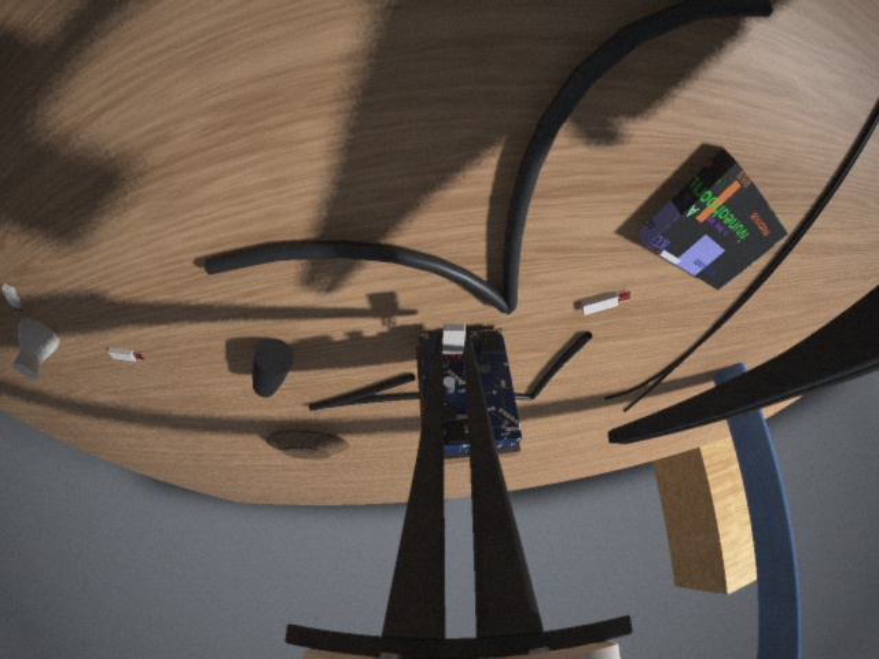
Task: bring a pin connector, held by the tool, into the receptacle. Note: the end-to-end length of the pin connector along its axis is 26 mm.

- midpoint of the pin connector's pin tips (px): (452, 357)
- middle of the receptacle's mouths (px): (478, 360)
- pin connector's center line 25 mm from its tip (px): (454, 328)
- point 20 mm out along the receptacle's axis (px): (482, 337)
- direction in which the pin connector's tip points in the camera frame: [0.00, 0.51, 0.86]
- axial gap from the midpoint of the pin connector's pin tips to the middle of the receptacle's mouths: 0.2 mm
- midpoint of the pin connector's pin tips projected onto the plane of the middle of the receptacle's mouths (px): (452, 357)
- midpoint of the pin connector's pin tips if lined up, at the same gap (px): (478, 360)
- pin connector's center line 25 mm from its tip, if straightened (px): (454, 327)

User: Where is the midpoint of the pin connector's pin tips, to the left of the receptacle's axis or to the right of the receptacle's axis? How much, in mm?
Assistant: left, 11.7 mm

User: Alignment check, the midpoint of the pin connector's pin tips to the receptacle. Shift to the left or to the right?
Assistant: right
